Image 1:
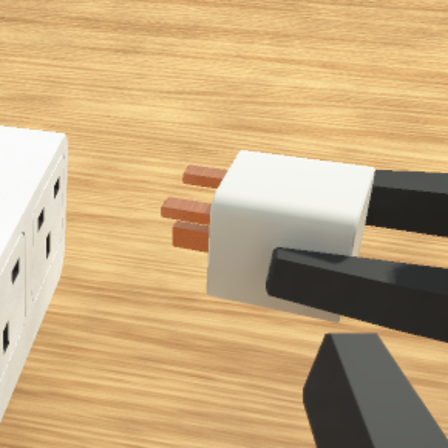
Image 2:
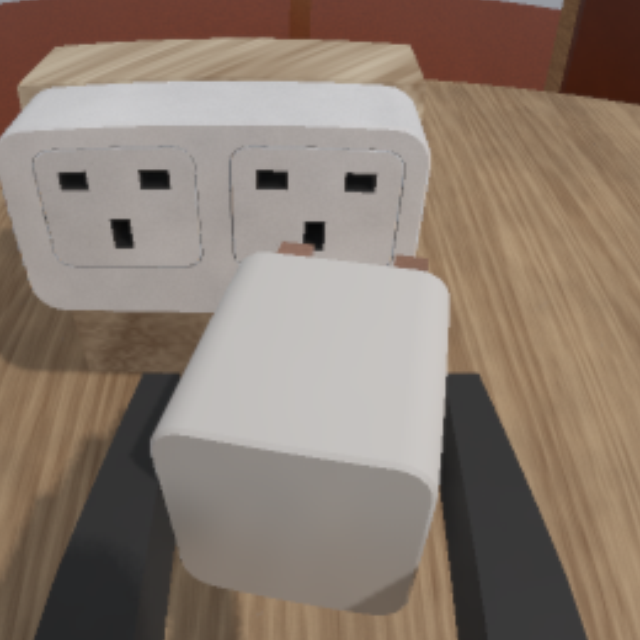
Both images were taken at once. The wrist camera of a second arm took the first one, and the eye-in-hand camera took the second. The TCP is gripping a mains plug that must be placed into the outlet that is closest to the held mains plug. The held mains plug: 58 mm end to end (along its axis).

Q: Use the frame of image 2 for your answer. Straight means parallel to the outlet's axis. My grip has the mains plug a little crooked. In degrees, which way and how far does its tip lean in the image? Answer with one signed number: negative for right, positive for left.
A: -11°

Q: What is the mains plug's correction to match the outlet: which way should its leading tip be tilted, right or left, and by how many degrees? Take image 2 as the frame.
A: Left, 11 degrees

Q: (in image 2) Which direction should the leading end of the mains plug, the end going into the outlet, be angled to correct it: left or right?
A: left

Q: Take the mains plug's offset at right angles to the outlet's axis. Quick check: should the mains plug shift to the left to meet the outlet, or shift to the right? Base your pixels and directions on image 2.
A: It should shift to the left.

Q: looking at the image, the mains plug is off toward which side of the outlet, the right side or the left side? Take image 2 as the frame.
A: the right side

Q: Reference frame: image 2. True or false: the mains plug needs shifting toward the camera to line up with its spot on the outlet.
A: False

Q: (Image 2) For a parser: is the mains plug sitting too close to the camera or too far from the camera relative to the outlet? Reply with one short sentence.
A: It is too close to the camera.

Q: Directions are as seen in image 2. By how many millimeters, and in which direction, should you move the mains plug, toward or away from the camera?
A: 7 mm away from the camera

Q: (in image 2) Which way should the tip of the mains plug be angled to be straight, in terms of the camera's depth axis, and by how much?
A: Toward the camera, 6°
